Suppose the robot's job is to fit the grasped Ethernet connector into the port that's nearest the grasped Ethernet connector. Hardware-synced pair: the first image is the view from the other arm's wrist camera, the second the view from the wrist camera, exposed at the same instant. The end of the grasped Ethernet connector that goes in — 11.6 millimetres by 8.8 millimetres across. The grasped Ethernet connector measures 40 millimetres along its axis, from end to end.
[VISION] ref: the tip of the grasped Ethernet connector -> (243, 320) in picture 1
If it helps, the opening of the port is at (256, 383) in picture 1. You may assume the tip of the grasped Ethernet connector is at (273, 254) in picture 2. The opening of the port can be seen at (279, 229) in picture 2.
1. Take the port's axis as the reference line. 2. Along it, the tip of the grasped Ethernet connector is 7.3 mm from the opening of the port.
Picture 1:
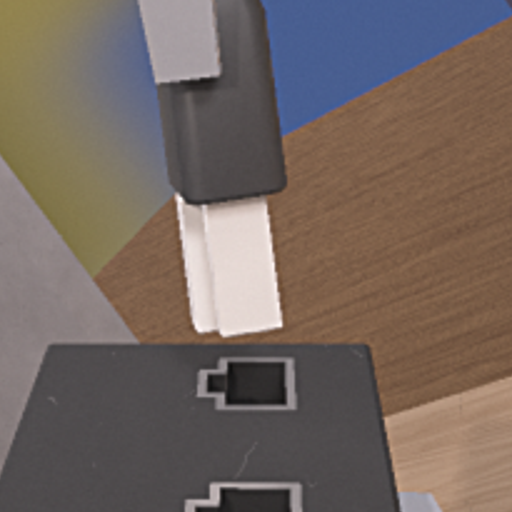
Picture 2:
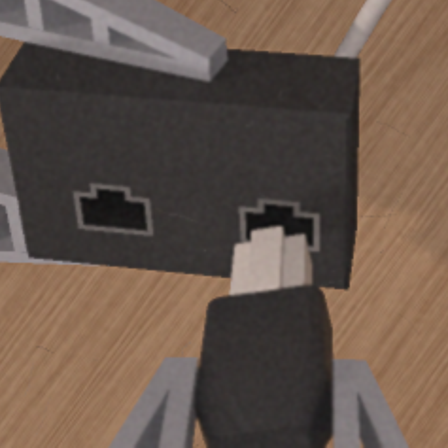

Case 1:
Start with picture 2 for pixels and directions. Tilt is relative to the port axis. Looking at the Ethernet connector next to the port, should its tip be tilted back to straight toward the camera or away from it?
Its tip should be tilted back toward the camera.

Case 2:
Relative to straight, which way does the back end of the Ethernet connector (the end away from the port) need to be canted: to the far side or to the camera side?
Far side

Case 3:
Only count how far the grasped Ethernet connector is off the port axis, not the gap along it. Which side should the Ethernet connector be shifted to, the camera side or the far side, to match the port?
The far side, 1.3 mm.

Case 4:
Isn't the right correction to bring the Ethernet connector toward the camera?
No

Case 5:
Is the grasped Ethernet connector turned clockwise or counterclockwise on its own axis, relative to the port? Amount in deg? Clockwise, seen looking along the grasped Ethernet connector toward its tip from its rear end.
11° counterclockwise
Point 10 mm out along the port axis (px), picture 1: (255, 298)
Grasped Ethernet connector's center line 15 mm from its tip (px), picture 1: (226, 188)
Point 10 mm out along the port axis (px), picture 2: (270, 272)
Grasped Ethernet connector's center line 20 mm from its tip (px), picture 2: (268, 341)
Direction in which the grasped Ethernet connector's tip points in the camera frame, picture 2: [0.03, -0.40, 0.92]
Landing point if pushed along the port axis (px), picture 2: (280, 223)
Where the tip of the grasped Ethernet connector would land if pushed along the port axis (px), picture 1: (244, 382)

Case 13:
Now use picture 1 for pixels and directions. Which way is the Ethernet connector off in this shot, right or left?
It's off to the left.

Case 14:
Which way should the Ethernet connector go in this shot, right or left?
It should go right.
